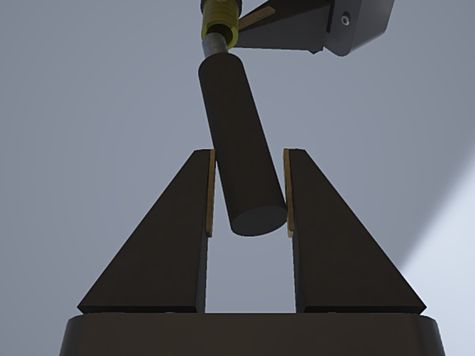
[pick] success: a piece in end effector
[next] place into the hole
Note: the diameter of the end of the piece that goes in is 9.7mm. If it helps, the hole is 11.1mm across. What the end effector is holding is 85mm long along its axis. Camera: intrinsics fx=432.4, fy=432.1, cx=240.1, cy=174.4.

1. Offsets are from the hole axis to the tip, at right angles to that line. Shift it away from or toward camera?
Toward
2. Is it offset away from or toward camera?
Away
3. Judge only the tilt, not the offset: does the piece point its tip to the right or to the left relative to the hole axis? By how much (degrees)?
Left, 12°
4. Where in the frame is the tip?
[213, 42]
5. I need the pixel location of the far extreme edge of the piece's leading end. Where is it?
[212, 51]
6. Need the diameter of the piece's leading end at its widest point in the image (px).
23 px
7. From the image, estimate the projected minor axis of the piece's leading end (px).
18 px
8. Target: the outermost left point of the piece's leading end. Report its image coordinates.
[202, 42]
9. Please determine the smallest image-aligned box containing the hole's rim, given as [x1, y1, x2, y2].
[206, 24, 233, 47]
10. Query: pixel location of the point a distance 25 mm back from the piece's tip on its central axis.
[224, 84]
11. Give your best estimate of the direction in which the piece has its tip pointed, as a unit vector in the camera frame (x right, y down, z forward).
[-0.20, -0.80, 0.56]
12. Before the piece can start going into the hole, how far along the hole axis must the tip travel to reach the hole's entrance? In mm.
3 mm
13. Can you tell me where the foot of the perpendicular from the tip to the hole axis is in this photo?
[219, 40]
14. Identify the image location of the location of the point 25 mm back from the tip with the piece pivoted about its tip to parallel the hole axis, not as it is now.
[210, 83]
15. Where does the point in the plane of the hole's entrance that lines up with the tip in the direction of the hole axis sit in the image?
[213, 38]
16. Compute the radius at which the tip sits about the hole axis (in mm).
3 mm
